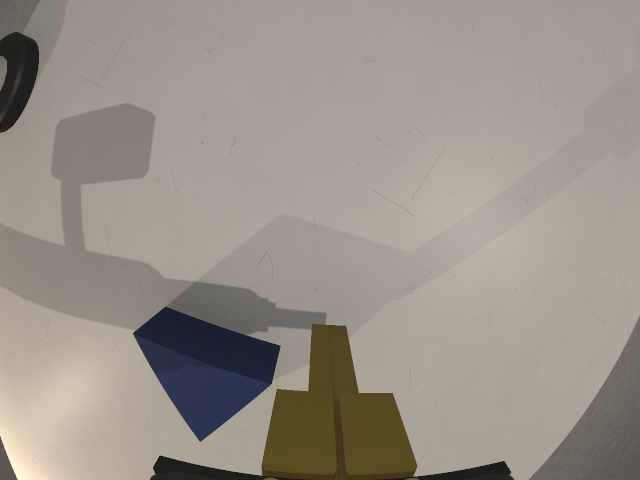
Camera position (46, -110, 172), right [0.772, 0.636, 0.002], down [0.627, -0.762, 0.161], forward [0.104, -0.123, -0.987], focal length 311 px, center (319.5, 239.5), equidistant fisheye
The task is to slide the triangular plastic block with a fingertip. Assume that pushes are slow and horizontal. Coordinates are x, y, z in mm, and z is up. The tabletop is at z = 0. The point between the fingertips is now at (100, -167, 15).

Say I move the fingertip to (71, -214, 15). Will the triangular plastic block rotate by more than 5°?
Yes.
